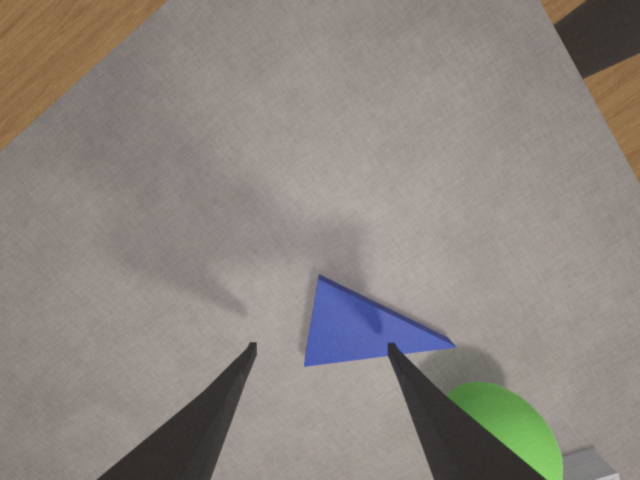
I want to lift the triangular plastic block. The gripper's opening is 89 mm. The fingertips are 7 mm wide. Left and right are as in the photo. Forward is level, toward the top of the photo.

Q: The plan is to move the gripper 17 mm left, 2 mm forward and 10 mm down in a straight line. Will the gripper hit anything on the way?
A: No
